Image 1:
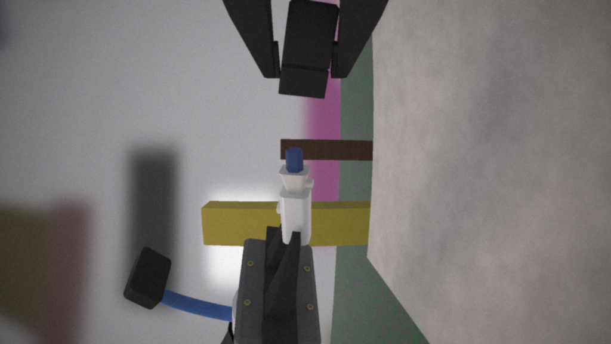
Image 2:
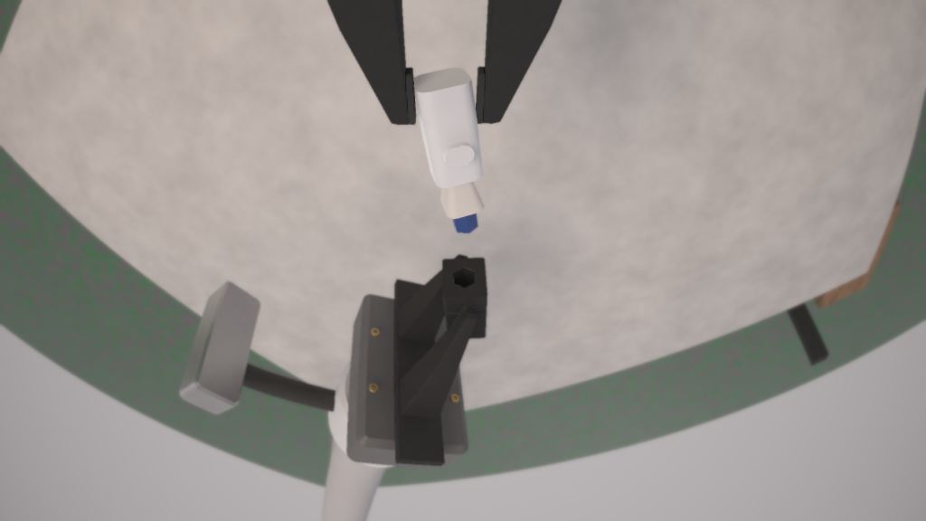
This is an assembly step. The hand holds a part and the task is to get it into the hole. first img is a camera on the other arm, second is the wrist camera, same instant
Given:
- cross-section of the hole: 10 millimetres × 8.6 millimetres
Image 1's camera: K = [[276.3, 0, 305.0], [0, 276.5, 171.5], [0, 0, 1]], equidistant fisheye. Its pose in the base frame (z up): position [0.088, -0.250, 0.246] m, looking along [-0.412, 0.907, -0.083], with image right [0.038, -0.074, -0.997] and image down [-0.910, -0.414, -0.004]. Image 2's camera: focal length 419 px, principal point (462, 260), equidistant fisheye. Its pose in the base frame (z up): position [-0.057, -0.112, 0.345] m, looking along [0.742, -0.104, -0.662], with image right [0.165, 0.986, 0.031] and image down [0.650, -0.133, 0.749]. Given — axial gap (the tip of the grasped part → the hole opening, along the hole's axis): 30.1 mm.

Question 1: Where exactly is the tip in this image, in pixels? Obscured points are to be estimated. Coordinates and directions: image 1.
(294, 150)
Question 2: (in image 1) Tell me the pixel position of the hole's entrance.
(300, 90)
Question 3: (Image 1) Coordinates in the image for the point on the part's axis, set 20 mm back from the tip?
(295, 186)
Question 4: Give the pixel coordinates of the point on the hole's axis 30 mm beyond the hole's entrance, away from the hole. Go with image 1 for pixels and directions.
(292, 151)
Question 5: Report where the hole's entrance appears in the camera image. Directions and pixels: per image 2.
(464, 277)
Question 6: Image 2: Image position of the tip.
(466, 226)
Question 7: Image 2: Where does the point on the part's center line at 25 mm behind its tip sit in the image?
(455, 165)
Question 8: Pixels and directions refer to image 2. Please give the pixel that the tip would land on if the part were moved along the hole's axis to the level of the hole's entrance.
(467, 275)
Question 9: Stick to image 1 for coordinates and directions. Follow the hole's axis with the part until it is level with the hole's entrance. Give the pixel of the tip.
(302, 90)
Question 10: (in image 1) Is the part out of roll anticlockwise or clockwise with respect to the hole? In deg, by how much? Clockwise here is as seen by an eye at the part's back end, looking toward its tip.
14° anticlockwise
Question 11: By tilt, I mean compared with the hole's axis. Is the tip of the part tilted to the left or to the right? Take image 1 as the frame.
The tip is tilted to the left.
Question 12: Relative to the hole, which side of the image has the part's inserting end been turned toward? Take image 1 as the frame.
Left
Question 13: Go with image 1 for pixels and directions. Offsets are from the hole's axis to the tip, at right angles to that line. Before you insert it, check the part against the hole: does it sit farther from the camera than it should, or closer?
Farther
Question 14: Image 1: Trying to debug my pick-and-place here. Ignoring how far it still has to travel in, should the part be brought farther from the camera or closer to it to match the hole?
Closer
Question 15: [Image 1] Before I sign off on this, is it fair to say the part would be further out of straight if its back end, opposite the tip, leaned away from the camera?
No
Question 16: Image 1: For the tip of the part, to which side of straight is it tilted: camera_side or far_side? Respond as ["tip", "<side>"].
["tip", "far_side"]
